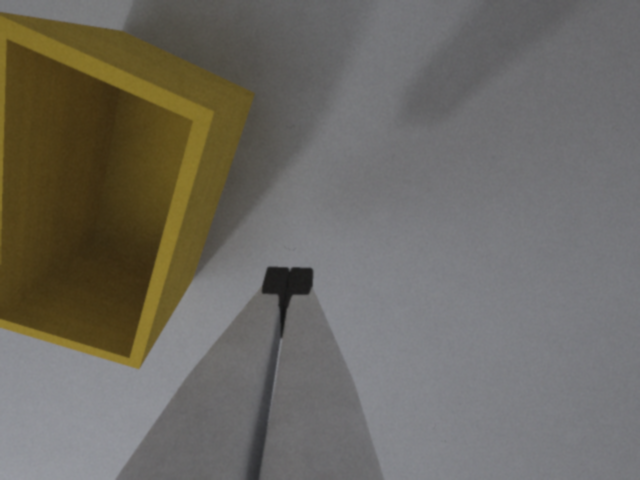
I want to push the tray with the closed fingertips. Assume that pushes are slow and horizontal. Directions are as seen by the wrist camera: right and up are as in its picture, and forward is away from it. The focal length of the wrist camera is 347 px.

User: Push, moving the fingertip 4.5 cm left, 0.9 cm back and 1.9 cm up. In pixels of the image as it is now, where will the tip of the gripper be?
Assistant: [149, 227]

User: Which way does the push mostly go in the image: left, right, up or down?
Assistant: left

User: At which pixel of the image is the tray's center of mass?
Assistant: [135, 195]

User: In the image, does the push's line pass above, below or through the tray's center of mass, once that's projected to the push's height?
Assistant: Through it

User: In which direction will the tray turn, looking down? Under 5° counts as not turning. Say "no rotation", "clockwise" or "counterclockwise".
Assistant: no rotation

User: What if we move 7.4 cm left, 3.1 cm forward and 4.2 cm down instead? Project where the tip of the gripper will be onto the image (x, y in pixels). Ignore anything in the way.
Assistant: [128, 369]

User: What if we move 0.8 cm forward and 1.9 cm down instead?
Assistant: [292, 330]
